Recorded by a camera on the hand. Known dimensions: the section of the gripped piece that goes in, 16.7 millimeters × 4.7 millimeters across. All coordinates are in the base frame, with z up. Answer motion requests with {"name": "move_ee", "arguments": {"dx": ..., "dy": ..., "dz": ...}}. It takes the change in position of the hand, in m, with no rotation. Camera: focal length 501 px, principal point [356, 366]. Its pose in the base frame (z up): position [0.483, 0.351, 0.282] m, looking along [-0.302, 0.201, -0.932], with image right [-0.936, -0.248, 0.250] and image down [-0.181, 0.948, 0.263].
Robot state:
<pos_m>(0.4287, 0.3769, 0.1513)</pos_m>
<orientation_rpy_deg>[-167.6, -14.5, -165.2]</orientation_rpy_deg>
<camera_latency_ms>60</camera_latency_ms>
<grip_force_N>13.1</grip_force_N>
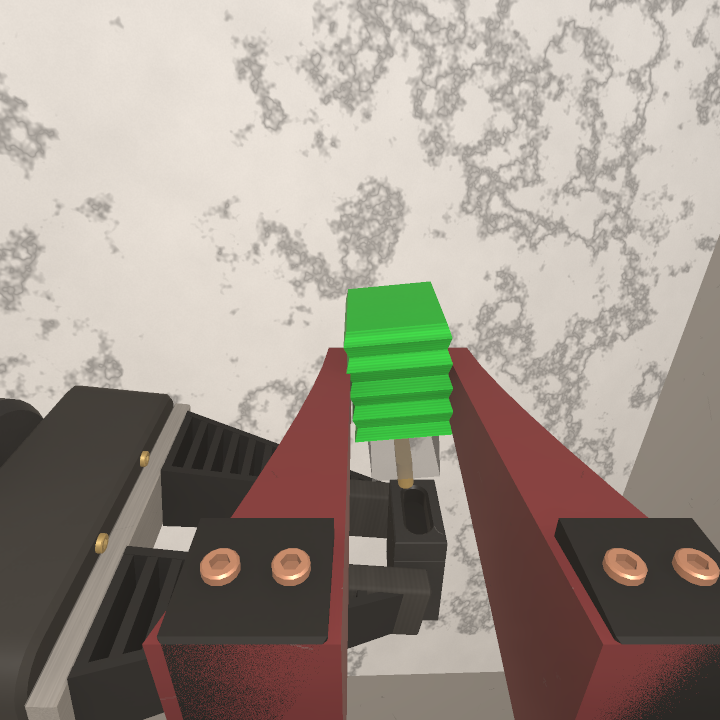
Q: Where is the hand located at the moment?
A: (0.4287, 0.3769, 0.1513)
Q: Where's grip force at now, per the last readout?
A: 13.1 N
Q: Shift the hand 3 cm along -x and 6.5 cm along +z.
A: {"name": "move_ee", "arguments": {"dx": -0.0300, "dy": 0.0000, "dz": 0.0650}}
